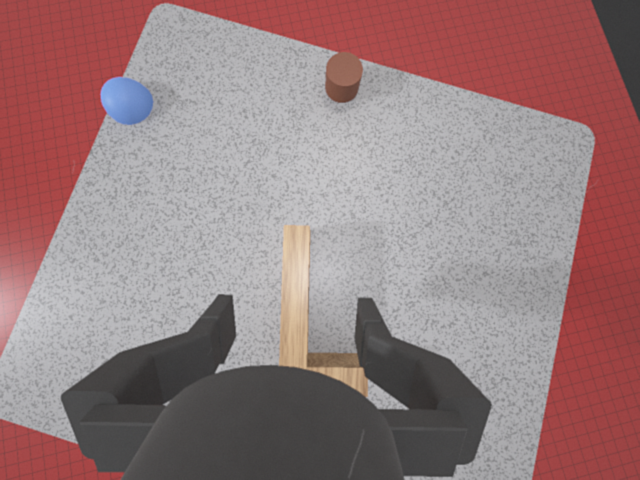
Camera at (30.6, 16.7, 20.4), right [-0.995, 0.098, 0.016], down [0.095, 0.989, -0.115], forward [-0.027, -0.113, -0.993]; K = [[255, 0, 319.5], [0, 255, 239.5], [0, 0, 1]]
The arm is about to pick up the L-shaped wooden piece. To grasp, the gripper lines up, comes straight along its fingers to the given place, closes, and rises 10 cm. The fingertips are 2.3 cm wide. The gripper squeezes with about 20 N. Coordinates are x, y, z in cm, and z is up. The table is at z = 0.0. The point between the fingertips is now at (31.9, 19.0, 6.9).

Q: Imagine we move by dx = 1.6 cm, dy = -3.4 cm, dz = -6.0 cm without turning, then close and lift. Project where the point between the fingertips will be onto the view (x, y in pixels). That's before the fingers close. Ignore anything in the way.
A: (277, 259)

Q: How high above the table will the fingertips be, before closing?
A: 0.9 cm

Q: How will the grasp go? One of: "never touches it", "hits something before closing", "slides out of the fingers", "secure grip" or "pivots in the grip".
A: secure grip

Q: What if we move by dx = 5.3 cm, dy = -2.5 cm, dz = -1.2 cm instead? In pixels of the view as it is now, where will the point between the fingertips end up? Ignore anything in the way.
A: (200, 278)

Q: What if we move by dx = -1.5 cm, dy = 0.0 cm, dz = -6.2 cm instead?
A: (322, 300)
